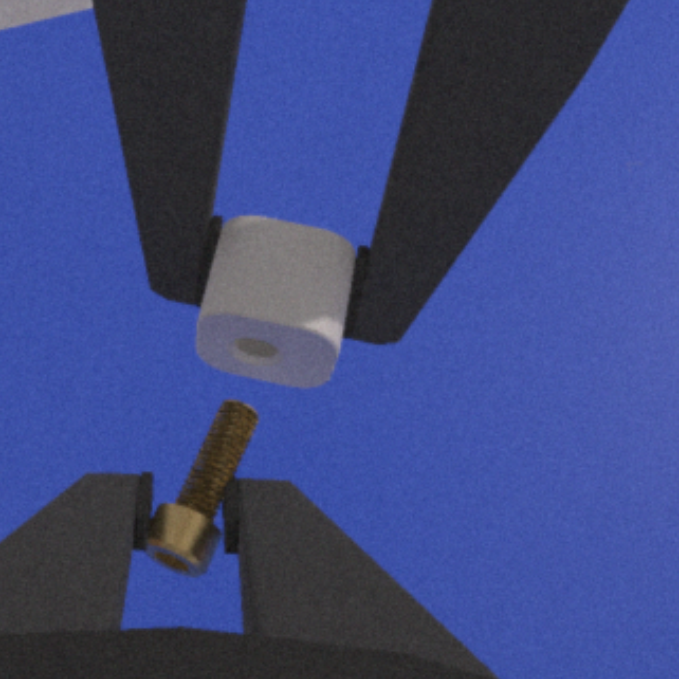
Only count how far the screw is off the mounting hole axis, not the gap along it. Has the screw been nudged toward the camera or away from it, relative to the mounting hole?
Toward it

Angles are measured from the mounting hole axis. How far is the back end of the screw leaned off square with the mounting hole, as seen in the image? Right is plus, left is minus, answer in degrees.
-11°

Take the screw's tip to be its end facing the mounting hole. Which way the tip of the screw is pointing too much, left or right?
It points too much to the right.

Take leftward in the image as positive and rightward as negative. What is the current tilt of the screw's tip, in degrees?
-11°
